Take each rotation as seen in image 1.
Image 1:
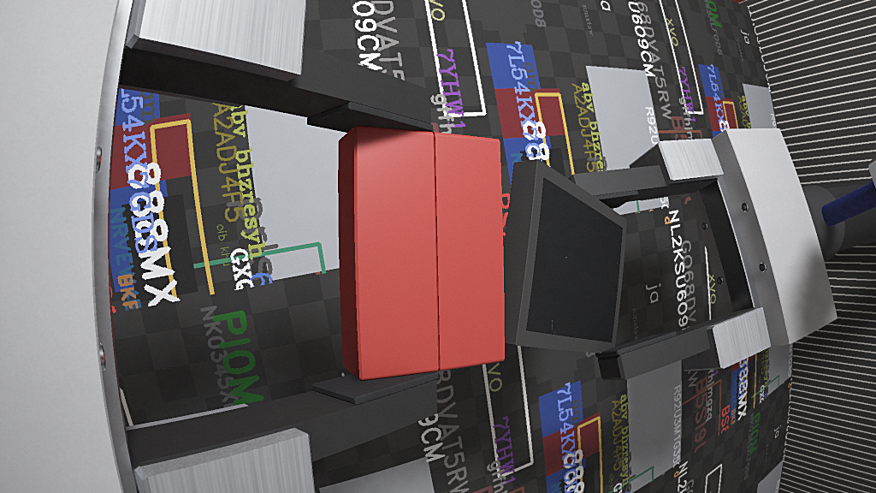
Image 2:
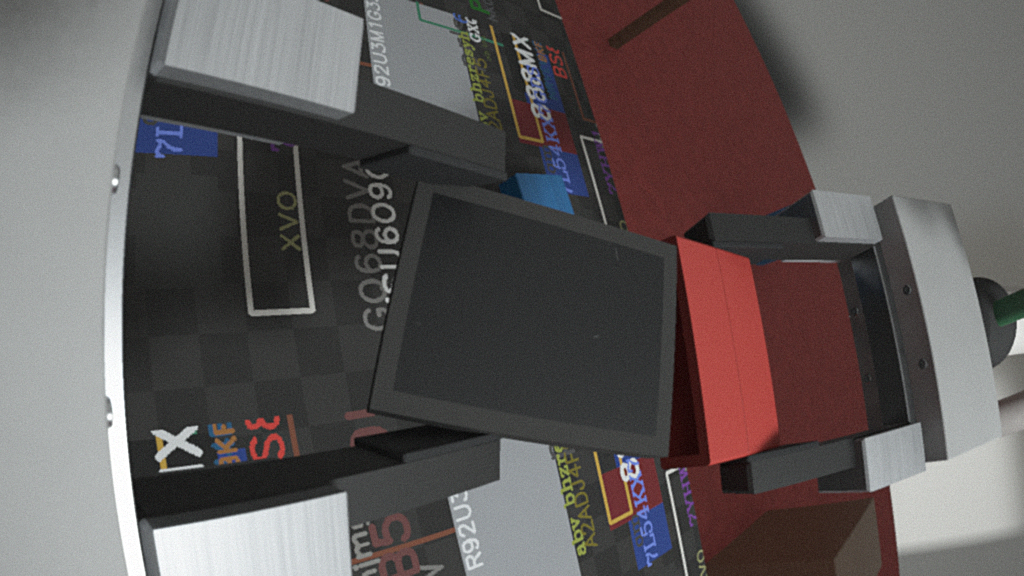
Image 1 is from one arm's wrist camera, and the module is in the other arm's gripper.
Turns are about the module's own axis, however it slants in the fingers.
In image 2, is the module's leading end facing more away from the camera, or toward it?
away
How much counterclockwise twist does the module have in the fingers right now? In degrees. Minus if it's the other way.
-17
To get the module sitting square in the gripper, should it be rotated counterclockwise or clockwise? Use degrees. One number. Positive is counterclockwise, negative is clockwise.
17
